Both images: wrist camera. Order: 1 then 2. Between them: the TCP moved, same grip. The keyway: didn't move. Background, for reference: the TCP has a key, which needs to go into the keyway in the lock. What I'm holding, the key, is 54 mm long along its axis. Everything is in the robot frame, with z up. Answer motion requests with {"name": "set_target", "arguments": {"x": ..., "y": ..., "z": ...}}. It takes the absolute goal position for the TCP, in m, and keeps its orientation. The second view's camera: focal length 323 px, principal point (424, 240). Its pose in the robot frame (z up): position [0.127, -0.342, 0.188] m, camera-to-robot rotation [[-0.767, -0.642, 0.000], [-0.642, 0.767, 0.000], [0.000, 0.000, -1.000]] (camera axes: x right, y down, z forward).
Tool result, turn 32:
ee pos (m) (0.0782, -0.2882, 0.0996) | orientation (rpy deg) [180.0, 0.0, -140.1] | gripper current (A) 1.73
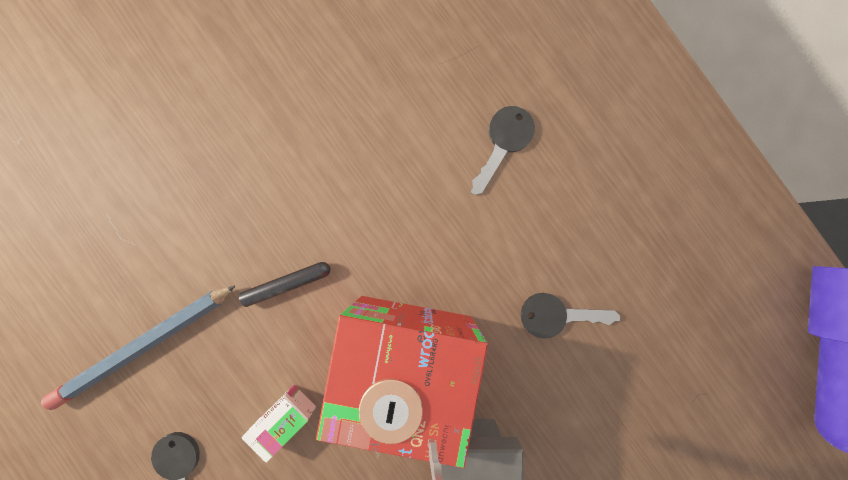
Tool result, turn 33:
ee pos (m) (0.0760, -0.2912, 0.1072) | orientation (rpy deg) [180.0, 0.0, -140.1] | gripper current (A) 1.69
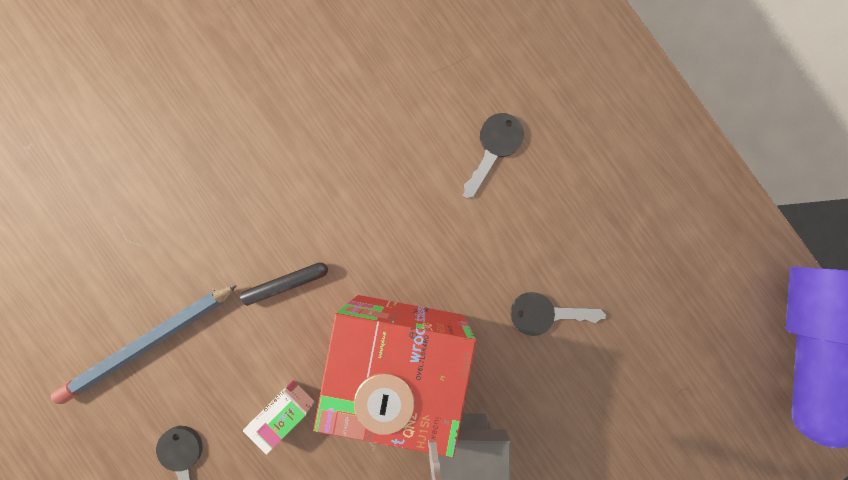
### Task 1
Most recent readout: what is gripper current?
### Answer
1.69 A

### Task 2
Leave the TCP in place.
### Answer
{"name": "set_target", "arguments": {"x": 0.0760, "y": -0.2912, "z": 0.1072}}

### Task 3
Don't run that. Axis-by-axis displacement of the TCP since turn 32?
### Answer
(-0.0022, -0.0030, 0.0076)

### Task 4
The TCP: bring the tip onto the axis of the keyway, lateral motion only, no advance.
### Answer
{"name": "set_target", "arguments": {"x": 0.0930, "y": -0.2810, "z": 0.1072}}
